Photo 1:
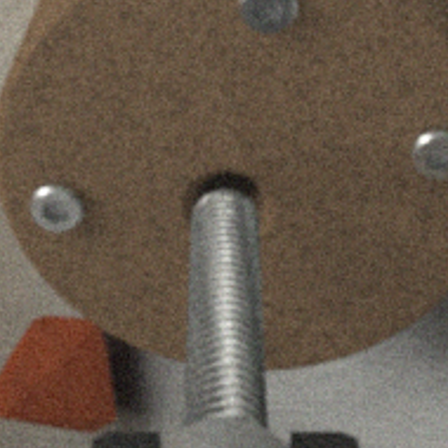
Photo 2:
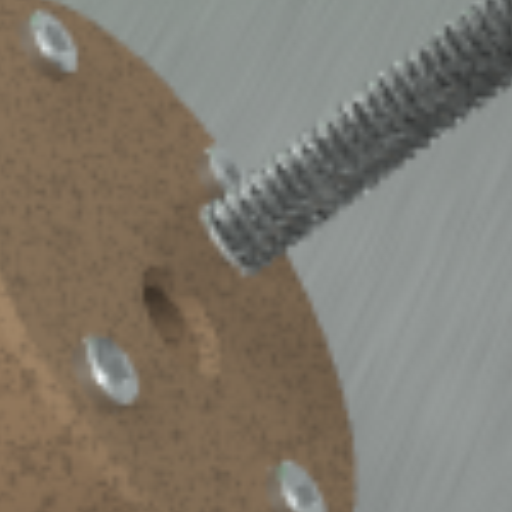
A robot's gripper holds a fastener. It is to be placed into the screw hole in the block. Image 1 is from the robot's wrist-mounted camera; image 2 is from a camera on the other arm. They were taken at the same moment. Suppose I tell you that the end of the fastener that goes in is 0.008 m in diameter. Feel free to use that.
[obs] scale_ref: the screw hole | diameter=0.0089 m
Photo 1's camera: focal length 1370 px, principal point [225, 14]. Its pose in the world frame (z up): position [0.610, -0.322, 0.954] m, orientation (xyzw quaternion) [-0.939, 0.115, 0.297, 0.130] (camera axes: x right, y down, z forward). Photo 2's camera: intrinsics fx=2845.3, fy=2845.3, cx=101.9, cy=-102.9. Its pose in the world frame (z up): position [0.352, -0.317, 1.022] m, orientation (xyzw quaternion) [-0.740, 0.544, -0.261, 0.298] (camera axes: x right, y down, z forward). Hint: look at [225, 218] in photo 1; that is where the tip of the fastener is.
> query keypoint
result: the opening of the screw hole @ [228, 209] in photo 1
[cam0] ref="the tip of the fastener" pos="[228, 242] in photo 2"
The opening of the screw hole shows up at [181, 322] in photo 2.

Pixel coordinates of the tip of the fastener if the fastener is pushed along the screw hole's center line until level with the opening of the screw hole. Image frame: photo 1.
[229, 181]
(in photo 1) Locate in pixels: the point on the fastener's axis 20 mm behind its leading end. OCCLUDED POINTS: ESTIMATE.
[225, 312]
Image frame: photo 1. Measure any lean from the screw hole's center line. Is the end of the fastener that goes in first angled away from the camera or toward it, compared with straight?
away
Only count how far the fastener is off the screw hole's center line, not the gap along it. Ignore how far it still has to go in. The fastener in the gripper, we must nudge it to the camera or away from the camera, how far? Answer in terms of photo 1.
Away from the camera, 4 mm.
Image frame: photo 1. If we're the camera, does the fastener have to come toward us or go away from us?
away from us
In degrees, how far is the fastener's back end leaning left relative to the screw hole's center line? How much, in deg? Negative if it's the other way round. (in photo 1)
-3
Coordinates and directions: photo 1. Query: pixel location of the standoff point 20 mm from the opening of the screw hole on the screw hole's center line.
[218, 310]
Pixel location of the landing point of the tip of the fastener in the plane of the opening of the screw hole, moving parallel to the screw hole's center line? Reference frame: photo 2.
[158, 284]
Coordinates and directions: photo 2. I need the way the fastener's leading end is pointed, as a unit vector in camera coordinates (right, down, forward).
[-0.75, 0.60, 0.29]
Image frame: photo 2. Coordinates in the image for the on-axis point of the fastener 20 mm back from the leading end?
[398, 114]
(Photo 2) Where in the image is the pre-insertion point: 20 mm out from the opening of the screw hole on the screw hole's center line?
[358, 217]
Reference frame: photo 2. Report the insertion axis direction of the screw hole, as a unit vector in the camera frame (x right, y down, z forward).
[-0.78, 0.52, 0.35]
